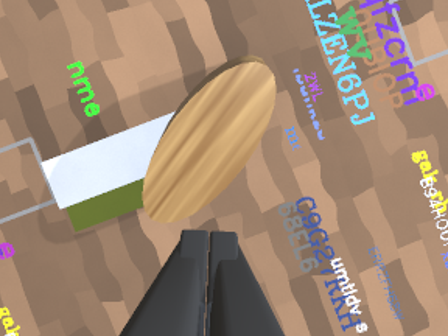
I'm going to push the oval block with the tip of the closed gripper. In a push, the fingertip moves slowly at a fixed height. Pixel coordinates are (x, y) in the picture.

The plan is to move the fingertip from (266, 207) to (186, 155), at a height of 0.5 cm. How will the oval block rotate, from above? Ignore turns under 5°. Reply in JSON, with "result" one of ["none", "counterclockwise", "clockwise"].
{"result": "clockwise"}
